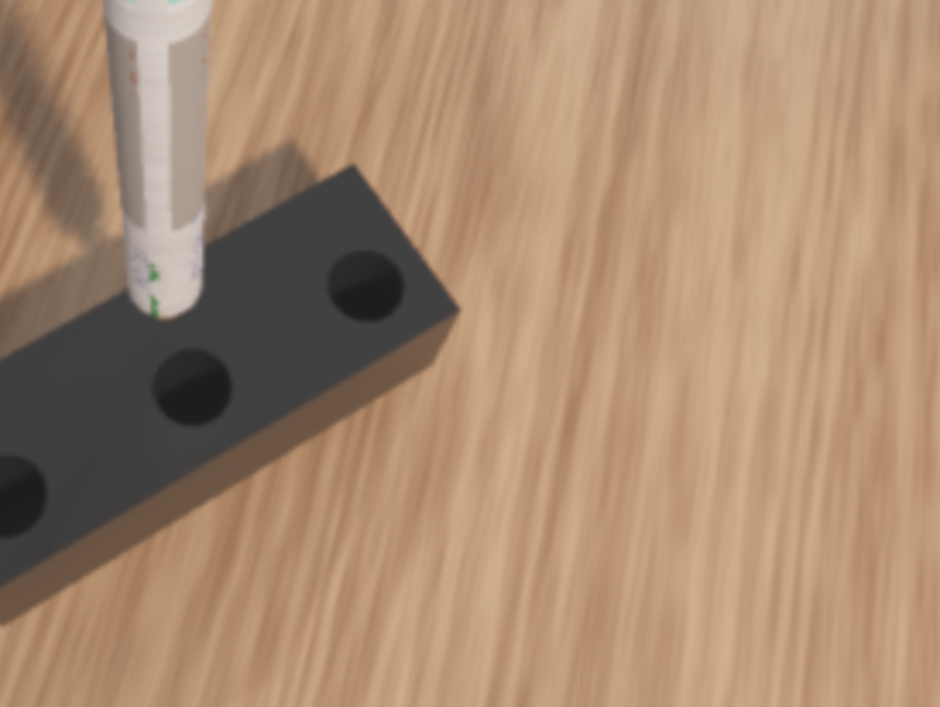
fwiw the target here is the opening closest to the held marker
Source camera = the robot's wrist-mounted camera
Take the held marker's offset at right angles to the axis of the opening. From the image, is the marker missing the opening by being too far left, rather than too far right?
Yes

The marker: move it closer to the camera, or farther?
Closer

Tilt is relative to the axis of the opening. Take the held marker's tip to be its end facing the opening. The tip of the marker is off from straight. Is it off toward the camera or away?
toward

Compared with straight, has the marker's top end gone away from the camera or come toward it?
Away

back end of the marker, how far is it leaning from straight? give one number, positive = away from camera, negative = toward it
+2°
